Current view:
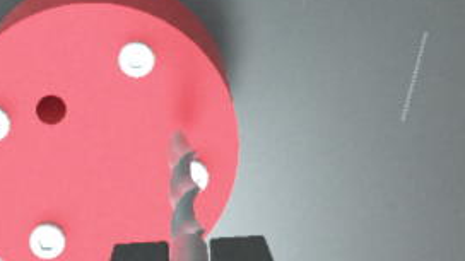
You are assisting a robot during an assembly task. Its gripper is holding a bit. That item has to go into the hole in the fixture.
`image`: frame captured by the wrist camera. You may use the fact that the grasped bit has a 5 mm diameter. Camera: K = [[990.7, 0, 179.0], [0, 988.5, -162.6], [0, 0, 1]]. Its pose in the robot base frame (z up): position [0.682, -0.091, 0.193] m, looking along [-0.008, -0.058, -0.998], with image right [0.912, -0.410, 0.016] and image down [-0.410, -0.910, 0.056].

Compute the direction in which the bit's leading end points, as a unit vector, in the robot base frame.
[0.02, 0.05, -1.00]
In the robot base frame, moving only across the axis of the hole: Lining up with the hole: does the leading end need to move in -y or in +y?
+y
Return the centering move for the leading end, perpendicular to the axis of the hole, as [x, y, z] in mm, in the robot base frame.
[-18.9, 12.9, 0.0]
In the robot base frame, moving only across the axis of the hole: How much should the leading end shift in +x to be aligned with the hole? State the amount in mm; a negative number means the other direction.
-18.9
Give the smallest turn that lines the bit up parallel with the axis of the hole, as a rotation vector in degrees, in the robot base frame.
[-3, 1, 0]
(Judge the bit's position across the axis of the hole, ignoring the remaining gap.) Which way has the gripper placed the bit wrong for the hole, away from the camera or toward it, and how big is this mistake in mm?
Away from the camera, 0.9 mm.
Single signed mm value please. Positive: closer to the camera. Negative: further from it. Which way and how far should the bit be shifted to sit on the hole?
0.9
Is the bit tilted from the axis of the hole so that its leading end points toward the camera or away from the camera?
toward
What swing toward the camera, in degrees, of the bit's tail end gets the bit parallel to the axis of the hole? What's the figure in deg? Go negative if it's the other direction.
2.9
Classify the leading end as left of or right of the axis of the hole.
right
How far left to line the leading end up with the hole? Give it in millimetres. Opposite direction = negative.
22.9
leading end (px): (182, 142)
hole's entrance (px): (51, 109)
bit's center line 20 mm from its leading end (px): (185, 198)
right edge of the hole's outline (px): (66, 111)
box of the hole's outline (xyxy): [35, 94, 66, 125]
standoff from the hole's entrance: 5.0 mm
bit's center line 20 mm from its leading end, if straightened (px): (184, 191)
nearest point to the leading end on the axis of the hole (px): (47, 119)
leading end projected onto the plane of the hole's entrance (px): (181, 132)
